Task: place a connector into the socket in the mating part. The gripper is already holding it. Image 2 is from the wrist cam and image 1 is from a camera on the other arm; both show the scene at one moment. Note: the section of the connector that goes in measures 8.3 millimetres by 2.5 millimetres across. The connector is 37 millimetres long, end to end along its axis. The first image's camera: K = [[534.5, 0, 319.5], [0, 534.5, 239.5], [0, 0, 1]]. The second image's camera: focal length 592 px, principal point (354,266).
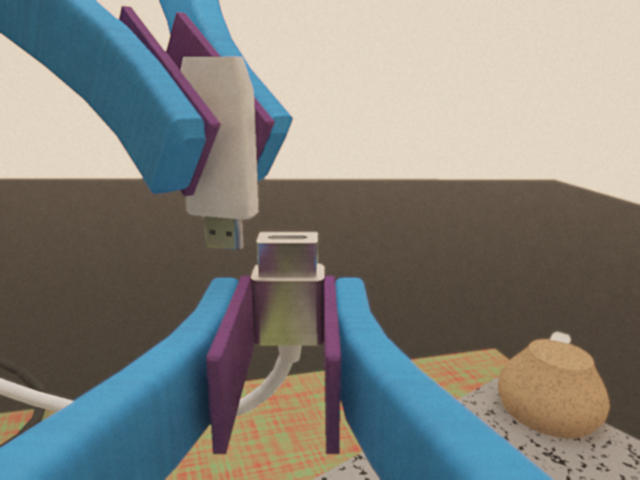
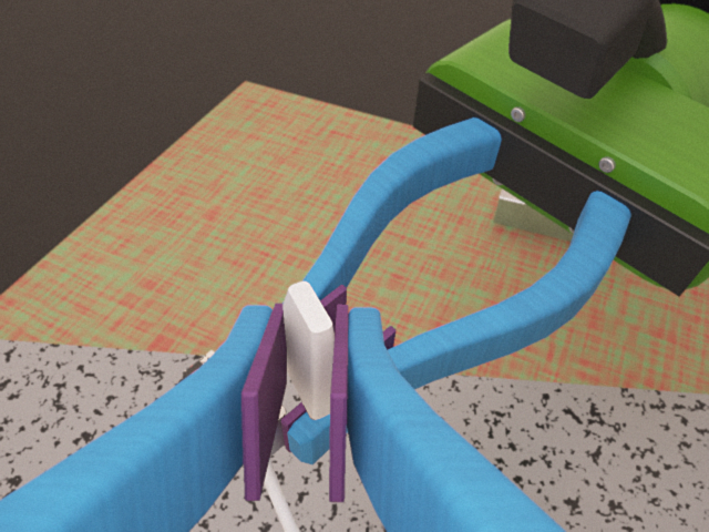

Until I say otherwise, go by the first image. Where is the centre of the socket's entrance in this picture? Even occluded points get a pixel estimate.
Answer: (287,237)
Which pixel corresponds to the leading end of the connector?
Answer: (224,246)
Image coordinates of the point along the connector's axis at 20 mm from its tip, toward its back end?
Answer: (218,149)
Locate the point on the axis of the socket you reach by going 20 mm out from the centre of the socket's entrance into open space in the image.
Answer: (285,145)
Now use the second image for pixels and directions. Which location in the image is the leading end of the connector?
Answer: (308,404)
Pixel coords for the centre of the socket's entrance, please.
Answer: (248,386)
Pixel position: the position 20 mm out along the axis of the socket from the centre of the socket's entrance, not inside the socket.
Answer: (240,337)
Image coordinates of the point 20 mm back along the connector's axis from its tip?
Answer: (309,357)
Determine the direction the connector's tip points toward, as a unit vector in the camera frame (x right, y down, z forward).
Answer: [-0.06, 0.64, 0.77]
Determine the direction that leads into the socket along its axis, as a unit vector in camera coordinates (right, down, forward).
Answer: [-0.06, 0.64, 0.77]
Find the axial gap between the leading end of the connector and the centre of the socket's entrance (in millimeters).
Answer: 0.2 mm
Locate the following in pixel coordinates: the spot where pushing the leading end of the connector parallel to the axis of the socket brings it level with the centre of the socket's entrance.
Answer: (308,404)
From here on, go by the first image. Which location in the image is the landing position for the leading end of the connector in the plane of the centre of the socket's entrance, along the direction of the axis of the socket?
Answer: (224,247)
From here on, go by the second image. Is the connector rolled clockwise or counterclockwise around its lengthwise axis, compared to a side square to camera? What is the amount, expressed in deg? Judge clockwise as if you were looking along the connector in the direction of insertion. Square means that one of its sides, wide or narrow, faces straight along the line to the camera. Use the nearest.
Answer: Counterclockwise, 25°
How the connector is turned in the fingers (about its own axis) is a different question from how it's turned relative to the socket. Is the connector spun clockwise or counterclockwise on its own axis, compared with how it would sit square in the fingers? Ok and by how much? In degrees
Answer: Counterclockwise, 28°
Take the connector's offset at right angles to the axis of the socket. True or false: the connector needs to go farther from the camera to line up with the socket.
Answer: True
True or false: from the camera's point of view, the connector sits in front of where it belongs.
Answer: True
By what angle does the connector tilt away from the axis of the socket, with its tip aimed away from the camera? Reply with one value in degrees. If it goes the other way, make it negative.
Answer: 0
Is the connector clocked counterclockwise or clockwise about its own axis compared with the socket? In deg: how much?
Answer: Clockwise, 17°
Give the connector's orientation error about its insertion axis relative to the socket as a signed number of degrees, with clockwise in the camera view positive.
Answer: 17°
